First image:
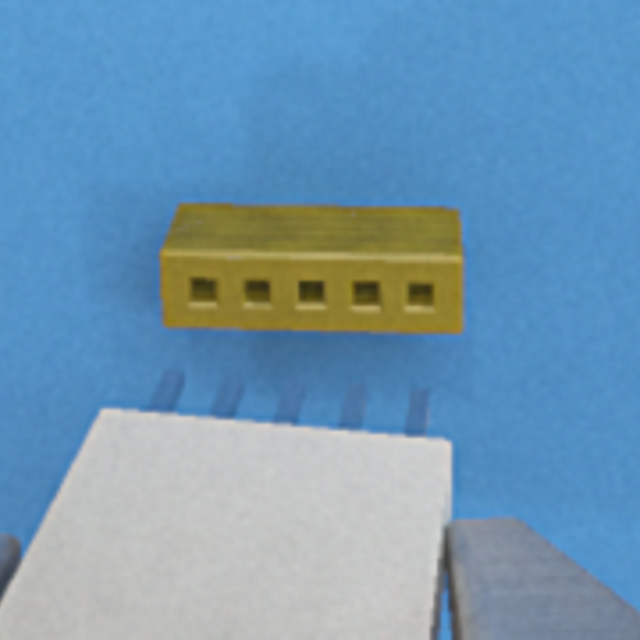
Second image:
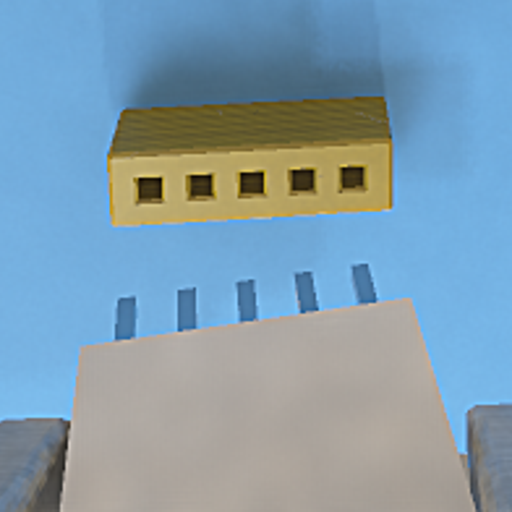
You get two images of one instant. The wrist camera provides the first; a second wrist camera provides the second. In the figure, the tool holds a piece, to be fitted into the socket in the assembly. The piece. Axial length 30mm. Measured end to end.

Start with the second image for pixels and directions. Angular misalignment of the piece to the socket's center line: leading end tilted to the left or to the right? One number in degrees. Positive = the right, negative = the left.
-5.9
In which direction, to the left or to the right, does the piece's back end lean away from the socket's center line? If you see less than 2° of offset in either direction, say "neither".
Right
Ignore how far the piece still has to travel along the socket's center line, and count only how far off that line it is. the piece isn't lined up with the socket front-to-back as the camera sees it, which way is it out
back, away from the camera
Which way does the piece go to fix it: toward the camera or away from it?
Toward the camera, 1.1 mm.
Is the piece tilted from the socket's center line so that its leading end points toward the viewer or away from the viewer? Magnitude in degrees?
Away, 0.8°
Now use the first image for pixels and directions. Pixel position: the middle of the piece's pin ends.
(295, 386)
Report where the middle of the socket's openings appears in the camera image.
(310, 294)
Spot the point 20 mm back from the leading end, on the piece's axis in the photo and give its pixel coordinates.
(232, 596)
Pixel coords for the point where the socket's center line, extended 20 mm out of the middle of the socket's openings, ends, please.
(287, 453)
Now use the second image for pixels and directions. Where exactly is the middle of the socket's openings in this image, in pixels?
(252, 184)
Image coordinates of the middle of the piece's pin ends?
(245, 288)
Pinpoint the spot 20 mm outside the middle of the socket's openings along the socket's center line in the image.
(242, 326)
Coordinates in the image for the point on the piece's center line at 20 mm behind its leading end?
(262, 478)
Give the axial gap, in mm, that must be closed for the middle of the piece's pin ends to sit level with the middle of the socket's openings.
14.0 mm
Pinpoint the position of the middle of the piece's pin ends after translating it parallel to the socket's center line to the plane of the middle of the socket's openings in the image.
(251, 194)
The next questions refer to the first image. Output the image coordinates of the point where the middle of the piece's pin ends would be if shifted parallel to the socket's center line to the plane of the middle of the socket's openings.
(311, 284)
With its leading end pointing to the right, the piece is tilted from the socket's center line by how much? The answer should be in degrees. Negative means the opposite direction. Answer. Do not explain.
5.9
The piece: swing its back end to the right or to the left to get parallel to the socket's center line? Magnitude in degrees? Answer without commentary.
Right, 5.9°
